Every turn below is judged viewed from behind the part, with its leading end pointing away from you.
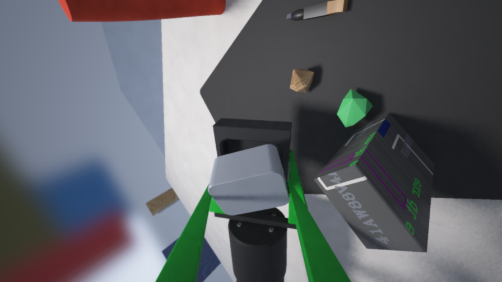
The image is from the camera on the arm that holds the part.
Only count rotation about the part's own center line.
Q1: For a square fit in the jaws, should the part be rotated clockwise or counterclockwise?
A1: clockwise

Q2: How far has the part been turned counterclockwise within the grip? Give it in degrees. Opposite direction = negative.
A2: +17

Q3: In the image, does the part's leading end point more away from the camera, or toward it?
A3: away
